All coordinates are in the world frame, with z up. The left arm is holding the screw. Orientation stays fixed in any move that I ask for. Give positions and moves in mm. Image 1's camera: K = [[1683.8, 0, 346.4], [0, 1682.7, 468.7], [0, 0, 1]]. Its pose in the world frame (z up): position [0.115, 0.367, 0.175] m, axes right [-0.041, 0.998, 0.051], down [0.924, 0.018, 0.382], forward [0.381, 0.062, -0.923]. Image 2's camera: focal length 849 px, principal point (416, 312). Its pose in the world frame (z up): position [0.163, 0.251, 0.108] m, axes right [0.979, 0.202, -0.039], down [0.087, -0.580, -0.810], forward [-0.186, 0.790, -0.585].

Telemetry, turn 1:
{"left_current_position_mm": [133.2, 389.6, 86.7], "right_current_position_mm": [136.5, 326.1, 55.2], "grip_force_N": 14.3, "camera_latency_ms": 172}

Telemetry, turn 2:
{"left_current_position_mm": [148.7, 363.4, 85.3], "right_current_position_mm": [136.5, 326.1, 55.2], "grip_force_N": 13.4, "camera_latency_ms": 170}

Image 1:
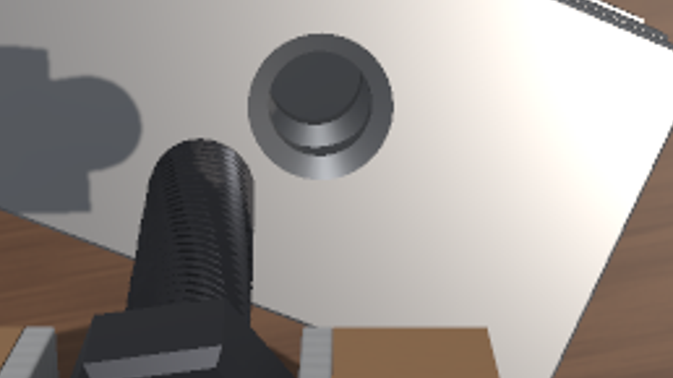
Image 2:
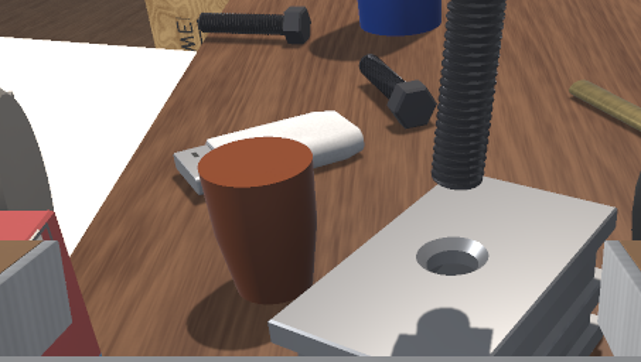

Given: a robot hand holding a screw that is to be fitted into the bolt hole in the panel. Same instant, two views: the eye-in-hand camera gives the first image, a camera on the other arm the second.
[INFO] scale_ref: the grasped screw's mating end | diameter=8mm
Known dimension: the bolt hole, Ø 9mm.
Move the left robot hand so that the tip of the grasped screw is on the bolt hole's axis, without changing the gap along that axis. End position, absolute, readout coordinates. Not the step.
[146.1, 373.0, 85.3]
